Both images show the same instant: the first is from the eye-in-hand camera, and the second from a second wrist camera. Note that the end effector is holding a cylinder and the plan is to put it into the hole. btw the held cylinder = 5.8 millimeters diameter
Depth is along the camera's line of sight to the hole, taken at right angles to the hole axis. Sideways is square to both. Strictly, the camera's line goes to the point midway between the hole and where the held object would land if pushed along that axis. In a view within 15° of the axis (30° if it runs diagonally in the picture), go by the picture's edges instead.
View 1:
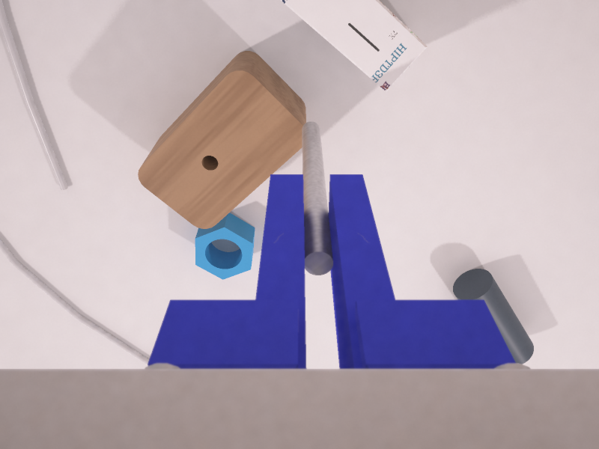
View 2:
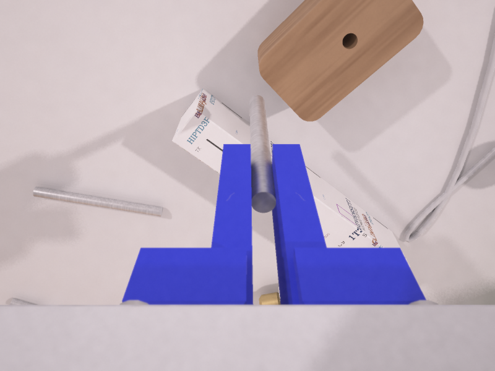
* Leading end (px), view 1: (311, 130)
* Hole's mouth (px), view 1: (210, 163)
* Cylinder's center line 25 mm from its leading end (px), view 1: (312, 163)
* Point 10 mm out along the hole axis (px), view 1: (205, 175)
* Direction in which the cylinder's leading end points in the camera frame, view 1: [0.00, -0.53, 0.85]
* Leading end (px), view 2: (257, 102)
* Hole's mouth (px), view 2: (349, 41)
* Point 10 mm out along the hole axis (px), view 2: (355, 46)
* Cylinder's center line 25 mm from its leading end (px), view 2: (258, 127)
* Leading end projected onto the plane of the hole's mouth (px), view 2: (256, 89)
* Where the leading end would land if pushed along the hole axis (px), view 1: (310, 112)
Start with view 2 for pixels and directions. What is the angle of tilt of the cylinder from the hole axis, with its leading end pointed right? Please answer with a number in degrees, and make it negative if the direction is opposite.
0
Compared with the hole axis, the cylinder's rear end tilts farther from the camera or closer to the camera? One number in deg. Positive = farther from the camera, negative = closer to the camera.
0
